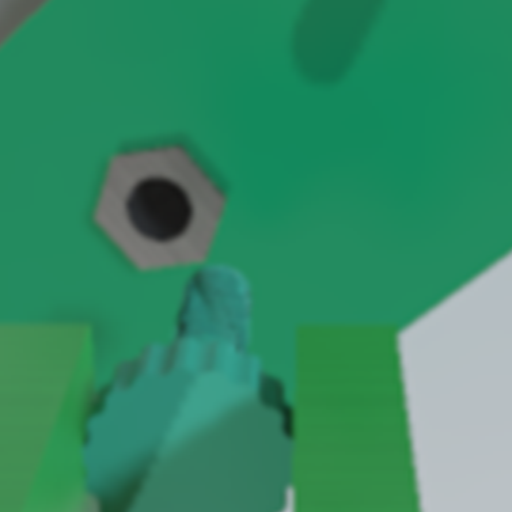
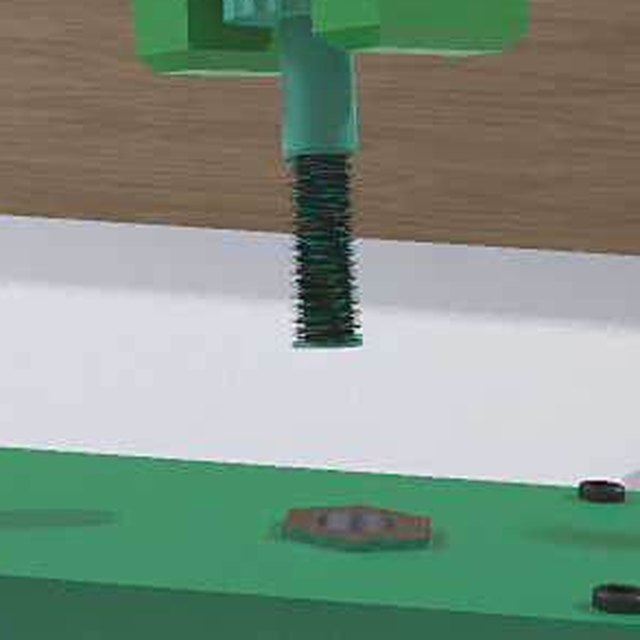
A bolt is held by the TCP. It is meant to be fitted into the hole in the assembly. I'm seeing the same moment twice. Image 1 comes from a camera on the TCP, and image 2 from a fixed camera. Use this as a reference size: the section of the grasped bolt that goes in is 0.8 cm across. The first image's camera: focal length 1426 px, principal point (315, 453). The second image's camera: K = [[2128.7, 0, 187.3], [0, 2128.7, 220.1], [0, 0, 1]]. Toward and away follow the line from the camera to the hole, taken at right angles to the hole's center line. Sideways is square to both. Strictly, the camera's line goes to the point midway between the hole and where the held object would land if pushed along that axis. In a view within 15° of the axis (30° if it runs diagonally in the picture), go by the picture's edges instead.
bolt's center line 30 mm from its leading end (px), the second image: (316, 61)
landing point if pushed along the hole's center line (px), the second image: (320, 498)
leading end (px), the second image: (327, 346)
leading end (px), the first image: (217, 296)
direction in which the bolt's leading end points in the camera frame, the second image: [0.04, 1.00, 0.00]
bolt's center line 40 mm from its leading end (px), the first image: (190, 460)
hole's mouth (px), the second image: (357, 522)
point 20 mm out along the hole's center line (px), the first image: (120, 264)

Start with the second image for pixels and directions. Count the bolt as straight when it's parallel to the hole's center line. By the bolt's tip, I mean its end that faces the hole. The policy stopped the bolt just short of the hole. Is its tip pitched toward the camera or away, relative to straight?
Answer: Its tip is pitched toward the camera.

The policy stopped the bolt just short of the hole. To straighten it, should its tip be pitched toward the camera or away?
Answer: Its tip should be pitched away from the camera.
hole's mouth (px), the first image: (159, 209)

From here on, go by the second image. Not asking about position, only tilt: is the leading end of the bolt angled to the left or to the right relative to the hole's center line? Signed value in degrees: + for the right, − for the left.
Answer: 5

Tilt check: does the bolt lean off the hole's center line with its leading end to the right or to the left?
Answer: right
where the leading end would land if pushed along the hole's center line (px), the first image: (240, 249)
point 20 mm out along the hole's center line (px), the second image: (366, 325)

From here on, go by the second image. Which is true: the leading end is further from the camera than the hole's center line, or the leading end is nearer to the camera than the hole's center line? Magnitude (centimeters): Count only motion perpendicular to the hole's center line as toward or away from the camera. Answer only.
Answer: further, 1.04 cm

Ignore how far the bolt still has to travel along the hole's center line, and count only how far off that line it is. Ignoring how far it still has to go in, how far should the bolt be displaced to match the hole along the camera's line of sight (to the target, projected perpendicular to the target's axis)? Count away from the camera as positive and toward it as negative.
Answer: -10.4 mm
